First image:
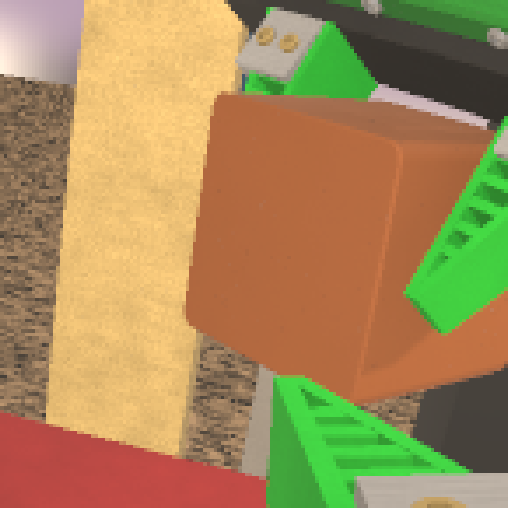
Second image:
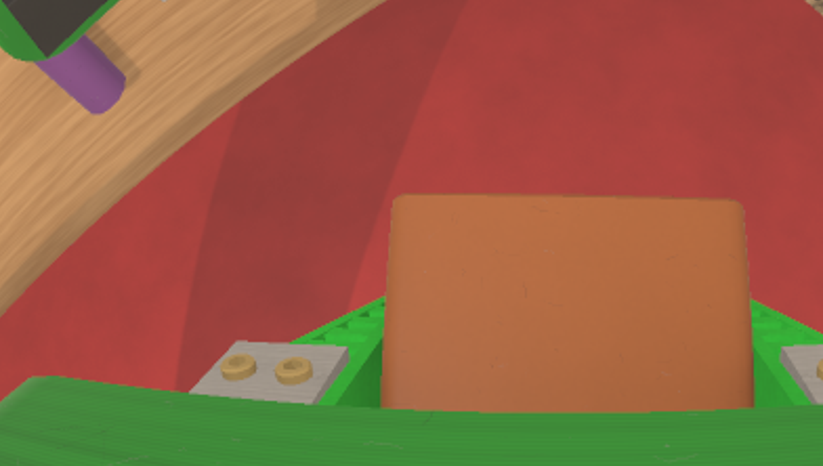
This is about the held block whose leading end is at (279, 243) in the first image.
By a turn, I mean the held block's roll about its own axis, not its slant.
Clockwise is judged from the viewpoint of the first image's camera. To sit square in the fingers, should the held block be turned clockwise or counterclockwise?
clockwise

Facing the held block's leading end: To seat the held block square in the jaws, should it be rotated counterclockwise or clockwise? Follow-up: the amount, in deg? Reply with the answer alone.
clockwise, 3°
